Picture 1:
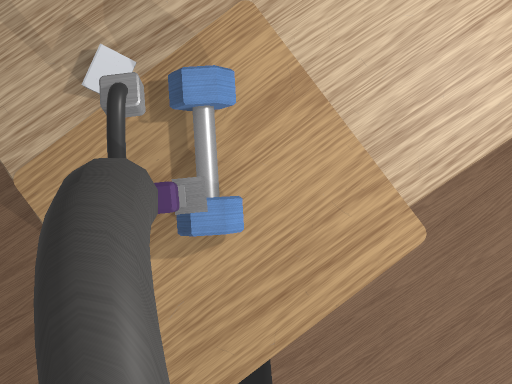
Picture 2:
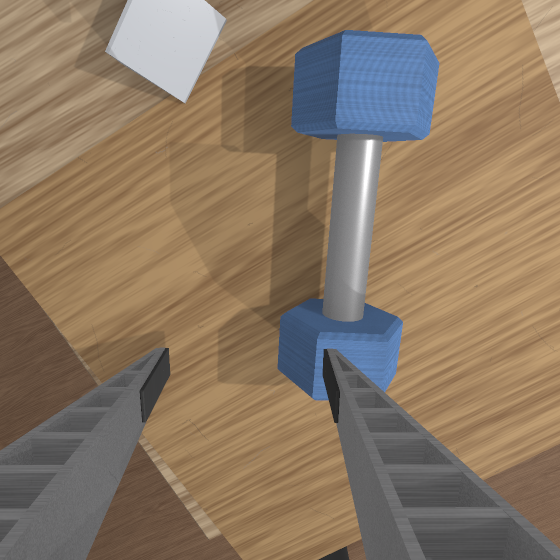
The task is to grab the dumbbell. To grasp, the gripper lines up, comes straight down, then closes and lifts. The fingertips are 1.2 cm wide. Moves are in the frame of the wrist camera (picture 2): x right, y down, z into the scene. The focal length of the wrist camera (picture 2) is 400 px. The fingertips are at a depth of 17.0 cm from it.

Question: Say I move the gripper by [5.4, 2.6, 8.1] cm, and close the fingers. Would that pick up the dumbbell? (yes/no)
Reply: no

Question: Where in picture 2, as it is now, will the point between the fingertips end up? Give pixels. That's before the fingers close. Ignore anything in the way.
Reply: [342, 376]

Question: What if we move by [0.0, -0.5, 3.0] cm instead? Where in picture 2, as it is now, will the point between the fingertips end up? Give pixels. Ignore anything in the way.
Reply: [251, 338]

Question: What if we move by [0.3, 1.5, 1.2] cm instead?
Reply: [254, 390]
